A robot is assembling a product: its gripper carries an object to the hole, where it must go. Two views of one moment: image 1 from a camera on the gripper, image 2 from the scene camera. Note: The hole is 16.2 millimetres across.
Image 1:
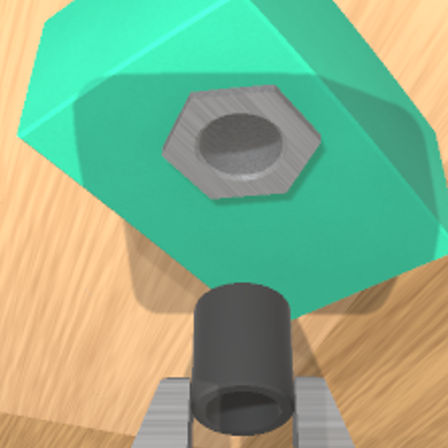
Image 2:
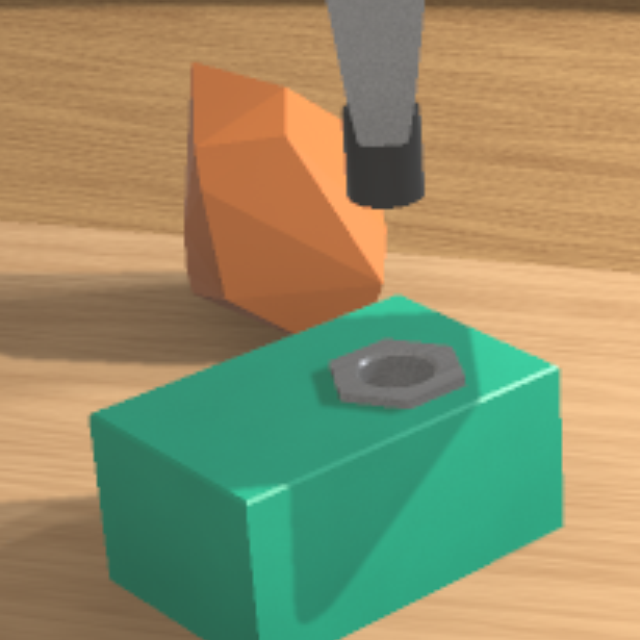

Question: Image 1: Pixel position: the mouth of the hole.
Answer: (240, 148)
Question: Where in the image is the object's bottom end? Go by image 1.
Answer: (242, 312)
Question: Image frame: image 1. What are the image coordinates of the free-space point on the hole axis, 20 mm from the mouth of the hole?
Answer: (241, 223)
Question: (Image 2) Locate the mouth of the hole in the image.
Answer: (397, 368)
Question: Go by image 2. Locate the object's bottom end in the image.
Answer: (386, 194)
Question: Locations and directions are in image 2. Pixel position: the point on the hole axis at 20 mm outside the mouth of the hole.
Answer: (391, 283)
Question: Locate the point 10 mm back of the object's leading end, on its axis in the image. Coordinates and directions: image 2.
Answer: (383, 148)
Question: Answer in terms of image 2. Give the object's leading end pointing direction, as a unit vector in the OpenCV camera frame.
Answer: [-0.01, 0.89, 0.45]
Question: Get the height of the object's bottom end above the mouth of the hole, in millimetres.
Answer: 40.2 mm
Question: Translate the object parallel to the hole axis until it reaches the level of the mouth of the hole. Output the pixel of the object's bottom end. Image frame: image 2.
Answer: (397, 368)
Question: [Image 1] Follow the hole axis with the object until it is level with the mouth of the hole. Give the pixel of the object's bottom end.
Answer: (240, 147)
